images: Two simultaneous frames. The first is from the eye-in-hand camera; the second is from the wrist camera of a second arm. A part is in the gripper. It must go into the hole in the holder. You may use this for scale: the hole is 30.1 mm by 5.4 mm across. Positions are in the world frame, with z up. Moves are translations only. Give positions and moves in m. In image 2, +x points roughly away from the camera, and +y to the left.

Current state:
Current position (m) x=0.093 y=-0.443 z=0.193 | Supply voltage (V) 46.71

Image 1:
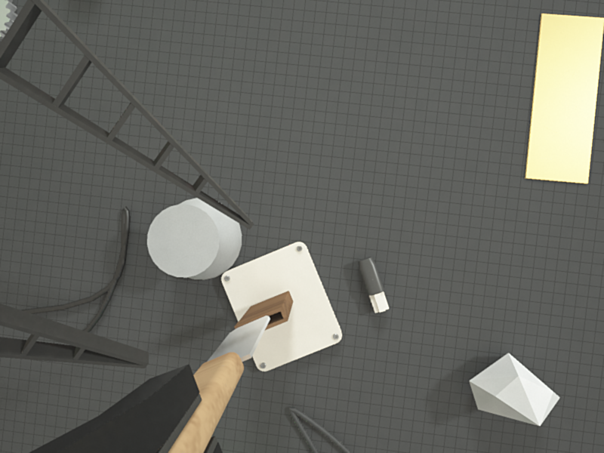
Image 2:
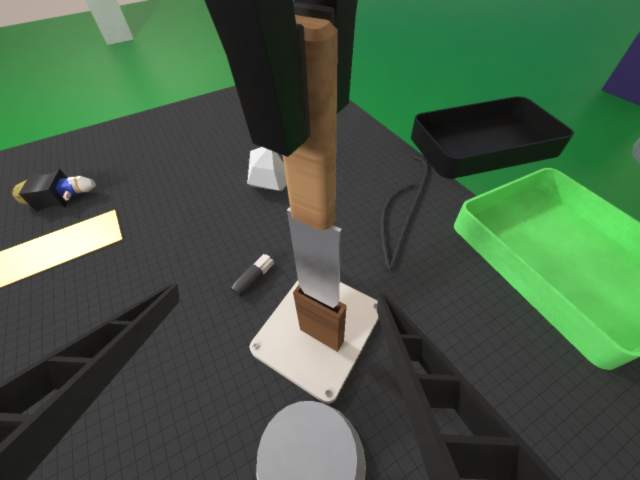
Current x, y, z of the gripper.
x=0.093 y=-0.443 z=0.193
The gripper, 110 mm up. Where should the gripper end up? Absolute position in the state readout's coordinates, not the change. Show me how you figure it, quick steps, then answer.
Now at x=0.093 y=-0.443 z=0.193
Move by x=0.000 y=0.000 z=0.110
x: 0.093 + 0.000 = 0.093
y: -0.443 + 0.000 = -0.443
z: 0.193 + 0.110 = 0.303
So: x=0.093 y=-0.443 z=0.303
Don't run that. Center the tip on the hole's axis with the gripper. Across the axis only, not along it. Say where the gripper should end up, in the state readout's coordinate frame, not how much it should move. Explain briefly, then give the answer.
Now at x=0.093 y=-0.443 z=0.193
Move by x=0.005 y=0.000 z=0.000
x: 0.093 + 0.005 = 0.098
y: -0.443 + 0.000 = -0.443
z: 0.193 + 0.000 = 0.193
So: x=0.098 y=-0.443 z=0.193
